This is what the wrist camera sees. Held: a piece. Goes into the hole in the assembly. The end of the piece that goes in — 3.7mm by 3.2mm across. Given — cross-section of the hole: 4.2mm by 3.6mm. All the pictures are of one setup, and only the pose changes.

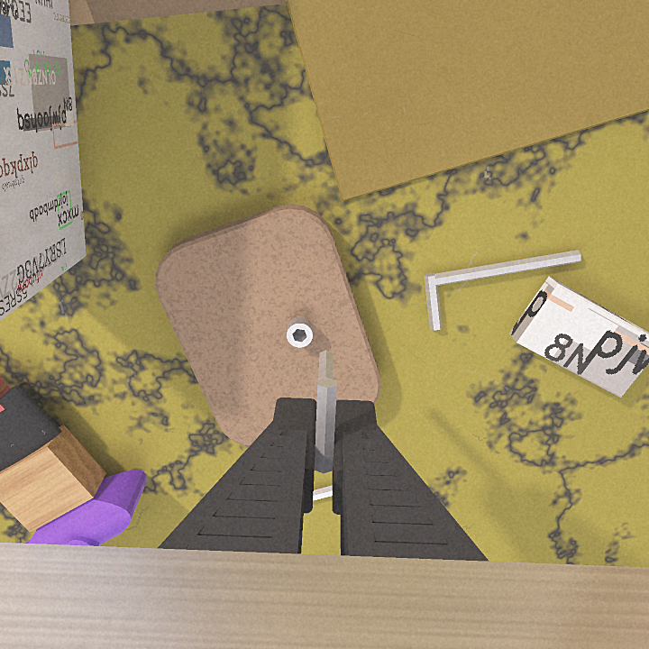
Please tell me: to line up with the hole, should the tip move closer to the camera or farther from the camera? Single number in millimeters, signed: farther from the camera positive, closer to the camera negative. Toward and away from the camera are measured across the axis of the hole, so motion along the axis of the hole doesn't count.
+3.0
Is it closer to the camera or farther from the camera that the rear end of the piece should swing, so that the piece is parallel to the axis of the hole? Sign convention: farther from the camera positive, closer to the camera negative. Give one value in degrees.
-1
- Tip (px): (326, 356)

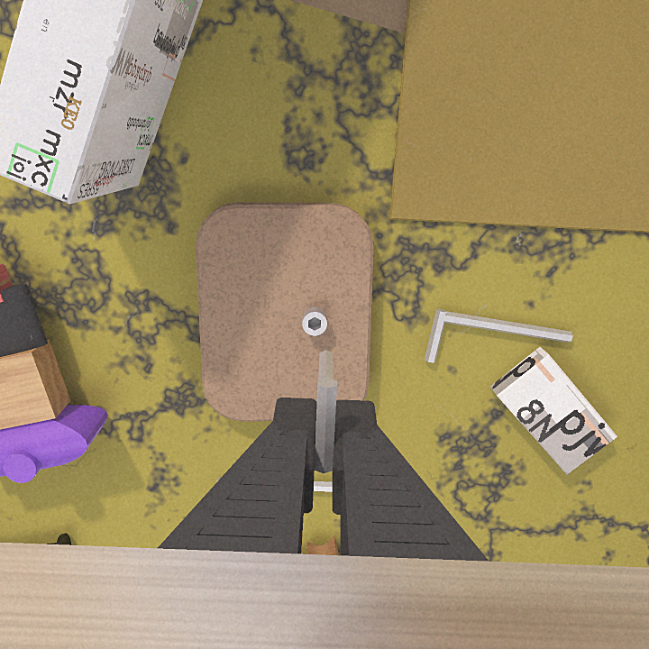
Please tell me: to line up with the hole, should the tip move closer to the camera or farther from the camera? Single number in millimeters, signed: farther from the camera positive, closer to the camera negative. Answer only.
+0.5
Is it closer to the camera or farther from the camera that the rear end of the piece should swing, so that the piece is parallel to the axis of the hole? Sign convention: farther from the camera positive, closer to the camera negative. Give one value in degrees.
-5
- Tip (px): (326, 356)

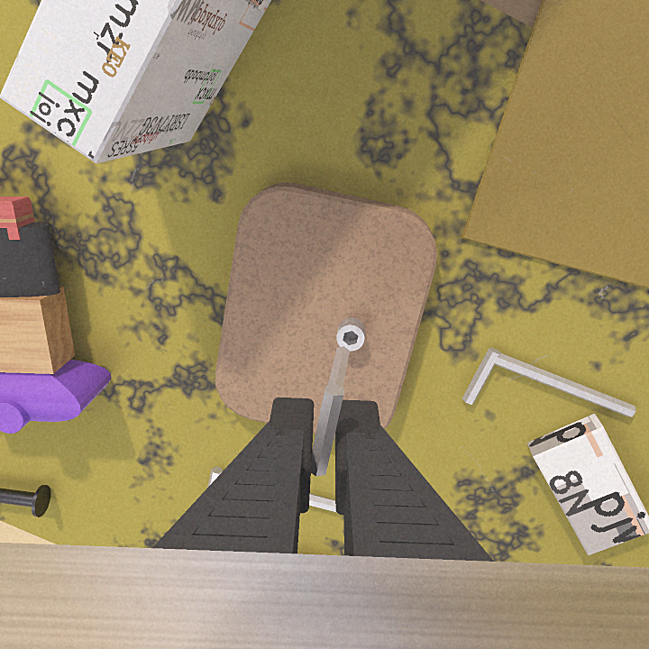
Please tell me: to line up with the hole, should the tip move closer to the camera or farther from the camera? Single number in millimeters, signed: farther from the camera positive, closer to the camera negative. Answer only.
0.0
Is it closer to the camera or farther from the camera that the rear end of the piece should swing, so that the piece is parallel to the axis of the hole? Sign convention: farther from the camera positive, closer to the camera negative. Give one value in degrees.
-4
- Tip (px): (342, 352)

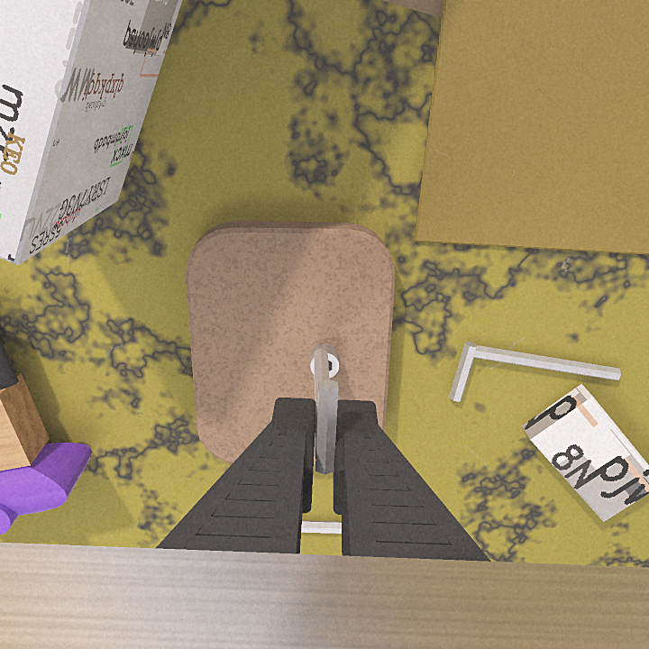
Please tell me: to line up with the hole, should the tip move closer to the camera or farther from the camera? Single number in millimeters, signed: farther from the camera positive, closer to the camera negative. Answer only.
+4.5
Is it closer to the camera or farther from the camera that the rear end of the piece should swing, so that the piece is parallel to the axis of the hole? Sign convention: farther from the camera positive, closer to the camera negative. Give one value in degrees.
0
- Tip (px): (320, 354)

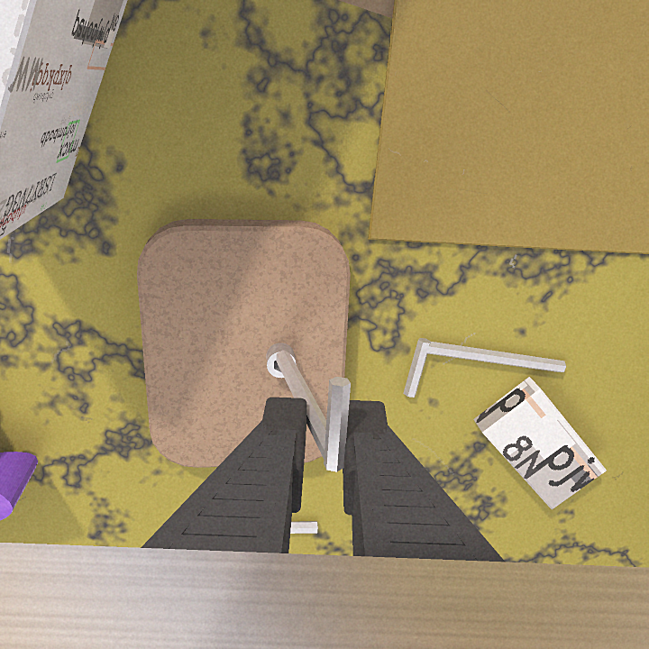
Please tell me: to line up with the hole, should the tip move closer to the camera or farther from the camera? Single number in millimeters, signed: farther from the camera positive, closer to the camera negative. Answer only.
+3.8
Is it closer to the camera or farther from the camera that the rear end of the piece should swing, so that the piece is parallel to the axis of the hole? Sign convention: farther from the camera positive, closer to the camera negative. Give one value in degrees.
-1
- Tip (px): (282, 356)
